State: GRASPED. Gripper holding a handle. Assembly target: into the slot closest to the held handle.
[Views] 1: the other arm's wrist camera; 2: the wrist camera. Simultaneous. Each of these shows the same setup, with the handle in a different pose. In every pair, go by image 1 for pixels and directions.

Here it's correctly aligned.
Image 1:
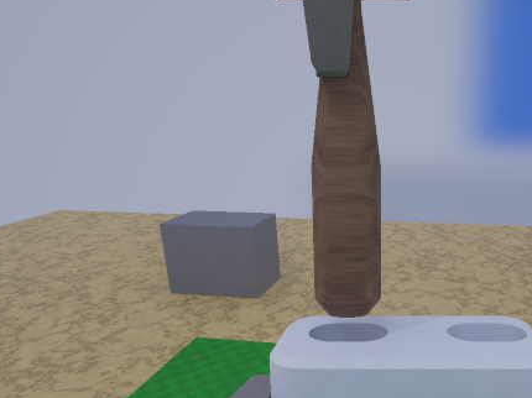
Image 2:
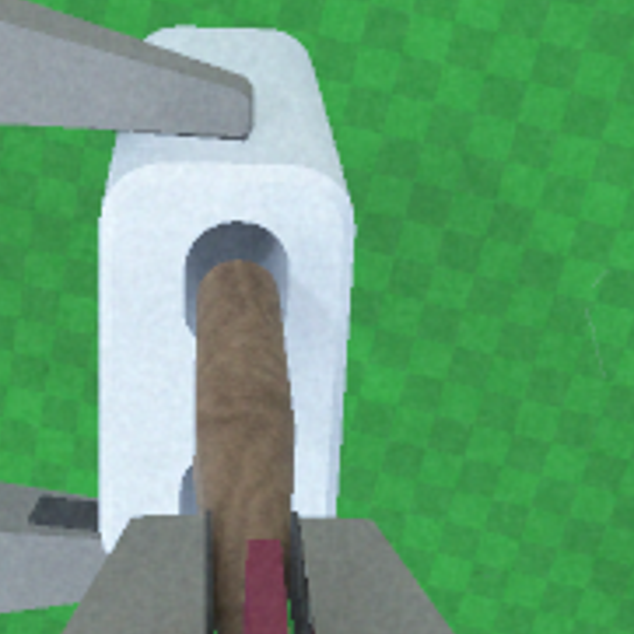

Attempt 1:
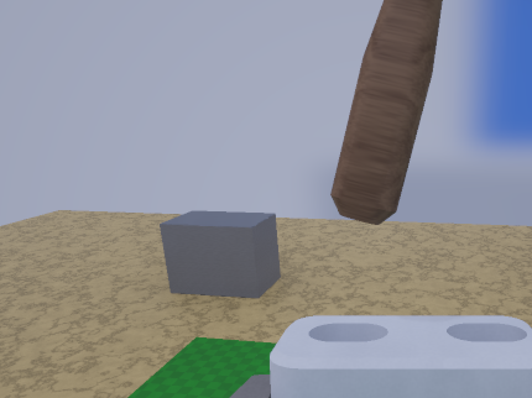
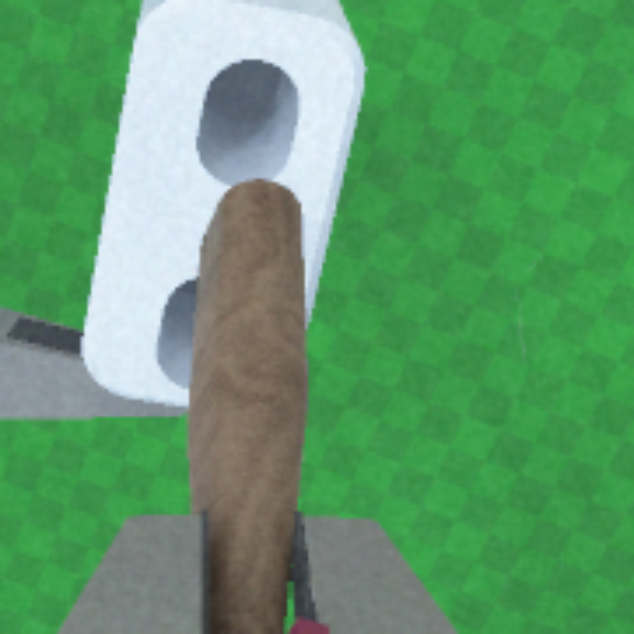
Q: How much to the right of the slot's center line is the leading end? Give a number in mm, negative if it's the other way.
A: 3.0

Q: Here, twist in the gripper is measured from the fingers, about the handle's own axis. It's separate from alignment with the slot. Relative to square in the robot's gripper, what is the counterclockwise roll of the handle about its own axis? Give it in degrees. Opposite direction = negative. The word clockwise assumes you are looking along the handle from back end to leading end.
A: -19
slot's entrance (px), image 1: [348, 332]
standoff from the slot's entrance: 27.7 mm
